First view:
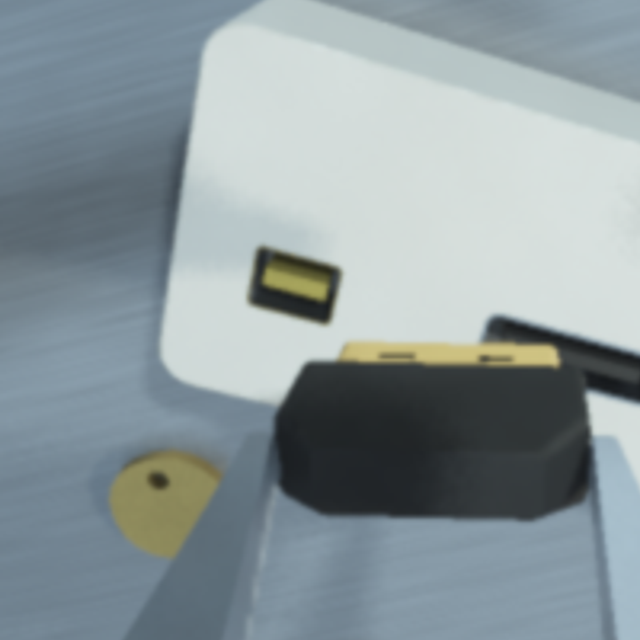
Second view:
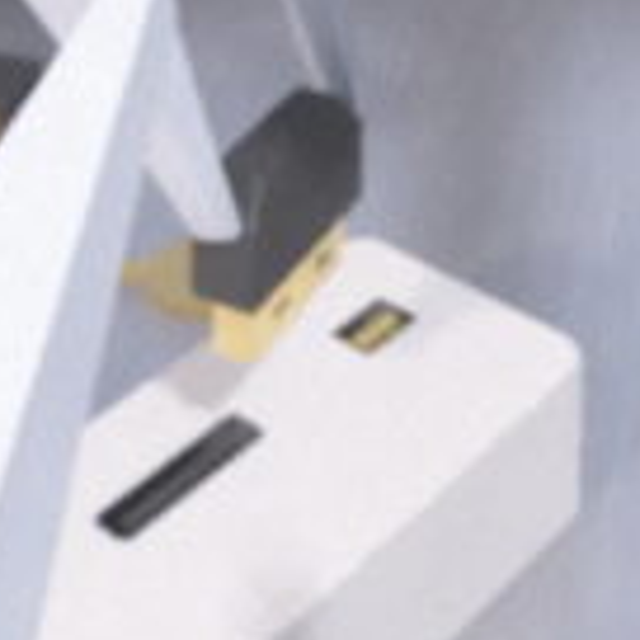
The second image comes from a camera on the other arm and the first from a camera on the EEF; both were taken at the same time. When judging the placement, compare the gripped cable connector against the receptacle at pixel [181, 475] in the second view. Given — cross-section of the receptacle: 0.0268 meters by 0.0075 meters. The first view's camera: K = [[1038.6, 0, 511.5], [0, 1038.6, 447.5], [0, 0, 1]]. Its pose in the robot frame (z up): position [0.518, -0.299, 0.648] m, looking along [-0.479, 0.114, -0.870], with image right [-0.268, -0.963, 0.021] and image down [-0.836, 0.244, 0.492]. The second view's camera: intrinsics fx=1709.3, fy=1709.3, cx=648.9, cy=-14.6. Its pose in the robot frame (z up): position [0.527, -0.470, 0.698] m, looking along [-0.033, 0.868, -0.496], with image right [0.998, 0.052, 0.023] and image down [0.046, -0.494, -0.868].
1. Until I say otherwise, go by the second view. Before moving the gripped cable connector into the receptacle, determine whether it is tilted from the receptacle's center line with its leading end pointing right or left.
Left

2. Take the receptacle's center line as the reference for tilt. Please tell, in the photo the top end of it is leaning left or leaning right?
right

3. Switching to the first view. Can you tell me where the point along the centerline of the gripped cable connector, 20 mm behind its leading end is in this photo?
(436, 437)

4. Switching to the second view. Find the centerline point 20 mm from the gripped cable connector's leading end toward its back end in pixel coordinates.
(280, 194)

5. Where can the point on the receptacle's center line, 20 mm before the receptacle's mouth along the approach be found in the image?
(165, 371)

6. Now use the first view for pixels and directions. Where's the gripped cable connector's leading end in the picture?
(449, 369)

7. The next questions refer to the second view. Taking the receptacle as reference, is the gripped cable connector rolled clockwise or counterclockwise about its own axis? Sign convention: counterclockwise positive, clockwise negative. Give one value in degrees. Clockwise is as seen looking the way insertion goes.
16

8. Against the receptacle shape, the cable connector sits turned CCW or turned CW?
CCW

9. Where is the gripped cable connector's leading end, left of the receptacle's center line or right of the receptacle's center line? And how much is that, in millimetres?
Right, 17.0 mm

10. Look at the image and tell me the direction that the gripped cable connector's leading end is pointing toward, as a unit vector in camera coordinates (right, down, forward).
[-0.10, 0.87, 0.49]

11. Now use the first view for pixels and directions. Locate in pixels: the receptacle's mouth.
(572, 361)

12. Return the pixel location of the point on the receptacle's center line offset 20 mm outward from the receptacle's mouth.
(584, 426)

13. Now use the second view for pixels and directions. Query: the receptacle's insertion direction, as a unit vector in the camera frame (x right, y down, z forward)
[-0.02, 0.87, 0.50]

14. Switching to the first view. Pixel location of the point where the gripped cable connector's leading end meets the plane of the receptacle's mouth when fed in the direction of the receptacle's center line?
(454, 304)

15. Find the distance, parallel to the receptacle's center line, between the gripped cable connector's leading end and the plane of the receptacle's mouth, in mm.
21.2 mm

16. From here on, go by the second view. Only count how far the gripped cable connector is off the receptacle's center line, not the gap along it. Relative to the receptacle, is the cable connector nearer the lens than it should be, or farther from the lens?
Farther

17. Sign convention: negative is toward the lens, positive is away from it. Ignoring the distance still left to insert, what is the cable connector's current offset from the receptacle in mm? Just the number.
8.6

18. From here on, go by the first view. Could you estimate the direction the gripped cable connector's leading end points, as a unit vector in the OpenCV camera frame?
[0.01, -0.43, 0.90]

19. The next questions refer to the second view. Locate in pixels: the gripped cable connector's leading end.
(280, 304)

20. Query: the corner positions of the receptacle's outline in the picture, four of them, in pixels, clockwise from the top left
(89, 520), (232, 411), (267, 433), (125, 544)

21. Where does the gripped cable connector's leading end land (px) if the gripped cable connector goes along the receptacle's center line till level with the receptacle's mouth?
(292, 412)
